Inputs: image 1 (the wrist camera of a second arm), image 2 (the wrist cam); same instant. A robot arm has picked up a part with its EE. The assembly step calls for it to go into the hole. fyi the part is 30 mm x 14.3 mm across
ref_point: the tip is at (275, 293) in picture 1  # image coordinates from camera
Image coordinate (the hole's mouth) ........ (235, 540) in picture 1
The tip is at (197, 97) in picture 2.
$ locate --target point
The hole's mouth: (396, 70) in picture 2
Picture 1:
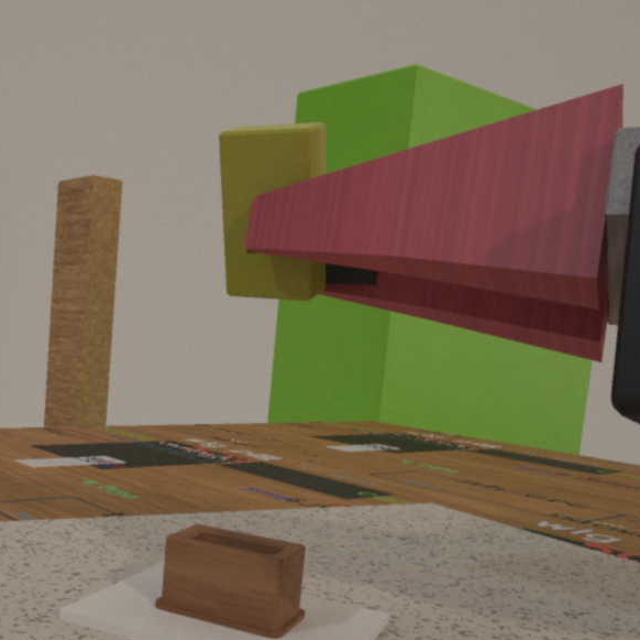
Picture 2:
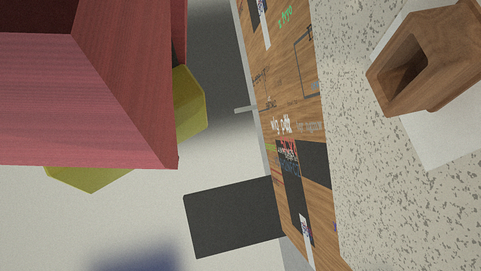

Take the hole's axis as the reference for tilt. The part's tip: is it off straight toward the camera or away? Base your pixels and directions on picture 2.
Away, by 10°.
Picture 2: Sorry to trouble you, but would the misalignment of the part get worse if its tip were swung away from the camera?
Yes
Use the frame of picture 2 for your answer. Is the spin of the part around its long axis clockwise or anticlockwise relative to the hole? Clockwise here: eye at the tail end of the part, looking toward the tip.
clockwise
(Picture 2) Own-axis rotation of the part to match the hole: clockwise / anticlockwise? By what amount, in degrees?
anticlockwise, 2°
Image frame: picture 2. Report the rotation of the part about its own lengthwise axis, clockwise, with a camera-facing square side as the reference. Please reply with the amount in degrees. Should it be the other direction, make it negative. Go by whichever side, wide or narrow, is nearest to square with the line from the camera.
-27
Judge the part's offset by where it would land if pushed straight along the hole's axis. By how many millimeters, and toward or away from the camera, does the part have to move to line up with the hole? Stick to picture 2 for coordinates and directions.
3.1 mm away from the camera.
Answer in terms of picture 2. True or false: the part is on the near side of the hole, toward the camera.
True
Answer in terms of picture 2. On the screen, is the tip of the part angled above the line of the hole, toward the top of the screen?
Yes
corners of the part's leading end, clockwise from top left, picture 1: (229, 296), (244, 285), (322, 290), (309, 301)
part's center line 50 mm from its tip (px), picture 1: (271, 136)
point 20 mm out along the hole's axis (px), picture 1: (241, 484)
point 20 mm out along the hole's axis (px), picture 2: (353, 79)
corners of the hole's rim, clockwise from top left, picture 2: (408, 31), (427, 63), (386, 103), (373, 76)
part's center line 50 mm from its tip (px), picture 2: (70, 166)
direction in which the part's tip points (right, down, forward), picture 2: [0.83, -0.50, 0.25]
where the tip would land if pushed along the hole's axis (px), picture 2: (400, 58)
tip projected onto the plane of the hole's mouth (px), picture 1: (252, 542)
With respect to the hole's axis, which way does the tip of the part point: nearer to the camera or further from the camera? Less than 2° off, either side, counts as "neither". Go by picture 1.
further
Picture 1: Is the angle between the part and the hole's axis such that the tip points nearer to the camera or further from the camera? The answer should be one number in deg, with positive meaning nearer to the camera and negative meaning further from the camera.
-19
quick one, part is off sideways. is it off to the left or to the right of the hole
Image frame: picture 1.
to the right
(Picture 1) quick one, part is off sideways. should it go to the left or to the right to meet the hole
to the left
